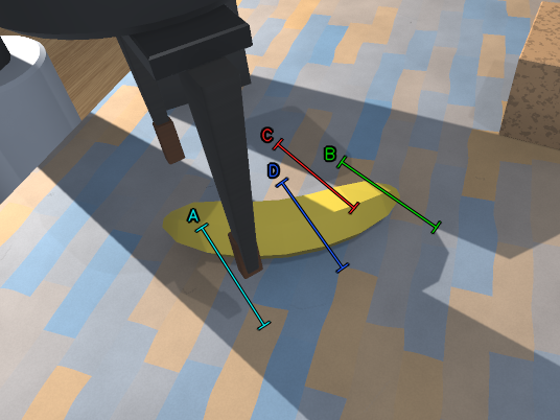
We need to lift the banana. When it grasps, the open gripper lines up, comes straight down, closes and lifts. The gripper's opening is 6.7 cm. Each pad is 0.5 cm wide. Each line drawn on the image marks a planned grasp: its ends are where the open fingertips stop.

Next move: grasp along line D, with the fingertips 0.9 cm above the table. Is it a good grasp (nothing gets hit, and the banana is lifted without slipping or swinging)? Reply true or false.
true
